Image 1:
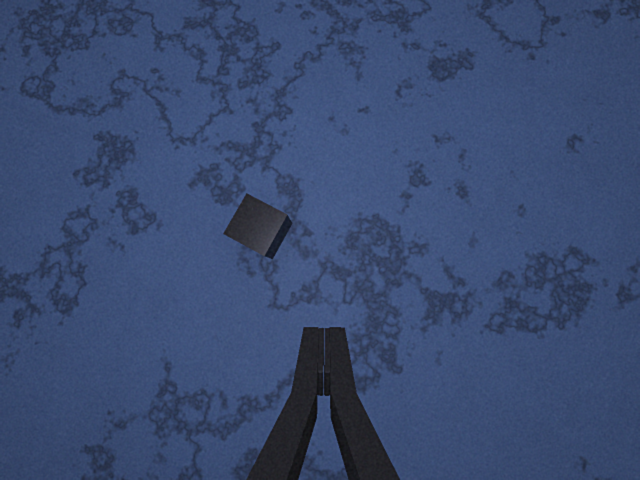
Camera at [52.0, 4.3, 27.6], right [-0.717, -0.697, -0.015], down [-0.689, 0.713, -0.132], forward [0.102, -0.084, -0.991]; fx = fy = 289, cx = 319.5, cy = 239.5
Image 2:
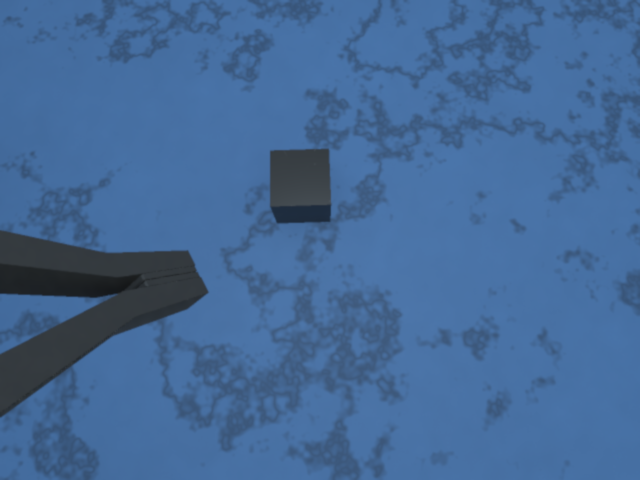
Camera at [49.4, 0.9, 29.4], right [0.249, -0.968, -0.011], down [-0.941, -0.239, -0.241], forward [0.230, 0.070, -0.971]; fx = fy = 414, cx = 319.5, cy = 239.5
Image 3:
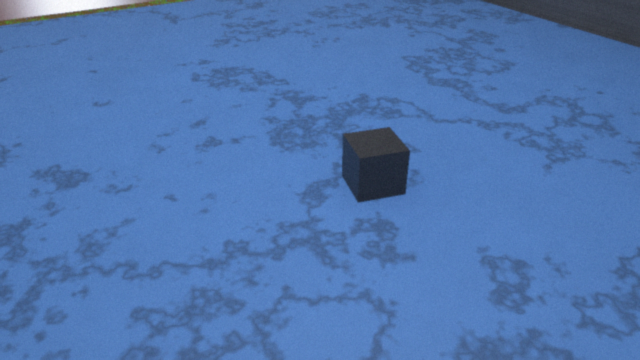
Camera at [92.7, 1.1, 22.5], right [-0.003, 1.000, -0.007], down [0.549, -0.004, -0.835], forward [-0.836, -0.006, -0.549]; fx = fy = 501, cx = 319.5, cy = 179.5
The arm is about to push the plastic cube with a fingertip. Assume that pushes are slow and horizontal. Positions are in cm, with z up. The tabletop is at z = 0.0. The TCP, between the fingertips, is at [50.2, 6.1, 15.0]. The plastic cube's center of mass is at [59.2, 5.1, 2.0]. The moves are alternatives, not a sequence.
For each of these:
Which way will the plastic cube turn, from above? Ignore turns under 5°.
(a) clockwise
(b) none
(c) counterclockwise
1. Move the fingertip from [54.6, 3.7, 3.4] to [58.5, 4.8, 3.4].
b
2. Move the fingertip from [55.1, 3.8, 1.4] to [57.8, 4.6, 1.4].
b
